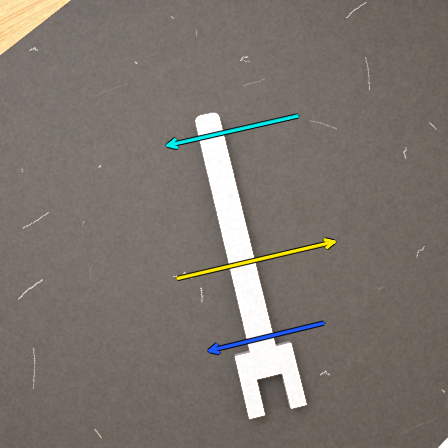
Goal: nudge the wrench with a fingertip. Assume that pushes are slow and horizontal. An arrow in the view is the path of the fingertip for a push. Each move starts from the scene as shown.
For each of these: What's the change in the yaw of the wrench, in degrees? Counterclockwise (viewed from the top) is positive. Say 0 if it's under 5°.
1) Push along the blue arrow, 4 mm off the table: -26
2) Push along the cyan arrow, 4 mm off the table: 20
